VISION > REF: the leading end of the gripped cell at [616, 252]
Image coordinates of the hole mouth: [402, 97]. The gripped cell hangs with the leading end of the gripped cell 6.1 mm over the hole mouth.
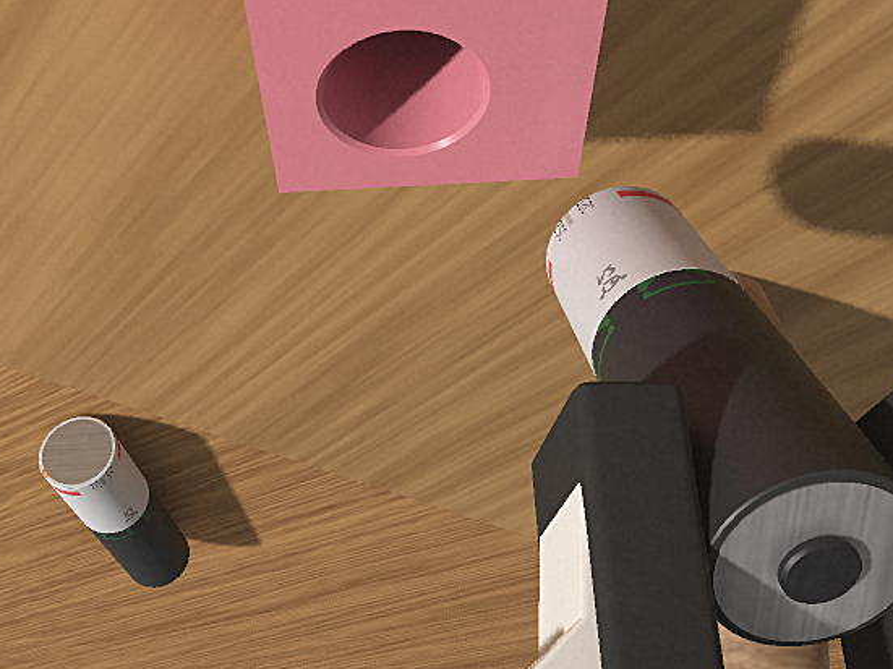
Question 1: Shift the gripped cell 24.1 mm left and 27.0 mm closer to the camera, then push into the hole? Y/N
No. Swing the gripped cell's tail end 8° left and 29° farther from the camera, pivoting on its tip. Then make that move, and guide it straight in.
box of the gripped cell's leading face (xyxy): [546, 185, 687, 315]
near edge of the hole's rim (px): [390, 35]
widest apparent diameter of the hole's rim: 164 px
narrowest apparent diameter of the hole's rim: 117 px
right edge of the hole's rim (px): [484, 85]
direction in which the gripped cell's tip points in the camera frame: [0.00, -0.52, 0.85]
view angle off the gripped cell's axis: 28°
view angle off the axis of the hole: 46°
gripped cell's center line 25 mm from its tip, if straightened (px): [638, 420]
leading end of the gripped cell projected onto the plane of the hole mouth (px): [611, 215]
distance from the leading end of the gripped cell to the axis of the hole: 36.2 mm
